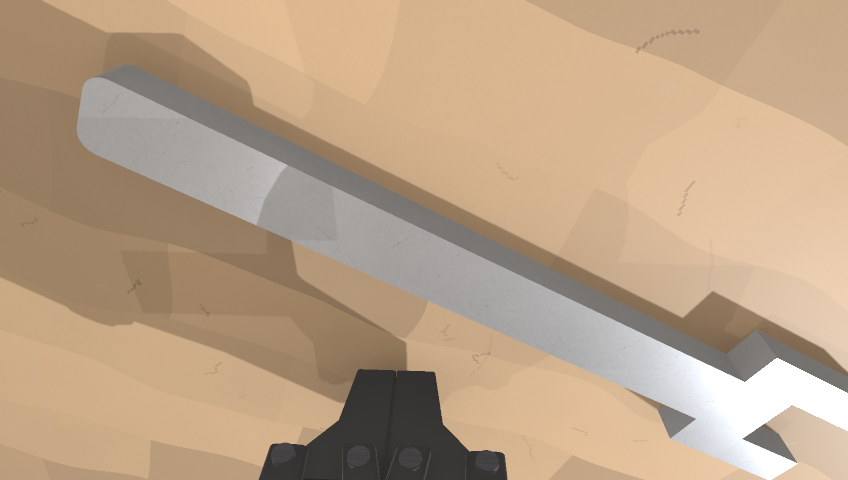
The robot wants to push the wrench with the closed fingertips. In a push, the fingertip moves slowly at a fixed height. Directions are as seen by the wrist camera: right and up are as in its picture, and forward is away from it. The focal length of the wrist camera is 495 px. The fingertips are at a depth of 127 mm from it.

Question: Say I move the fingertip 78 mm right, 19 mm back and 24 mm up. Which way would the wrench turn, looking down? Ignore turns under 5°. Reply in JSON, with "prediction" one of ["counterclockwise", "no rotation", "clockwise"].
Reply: {"prediction": "counterclockwise"}

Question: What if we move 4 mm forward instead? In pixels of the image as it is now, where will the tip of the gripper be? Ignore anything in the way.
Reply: [398, 397]
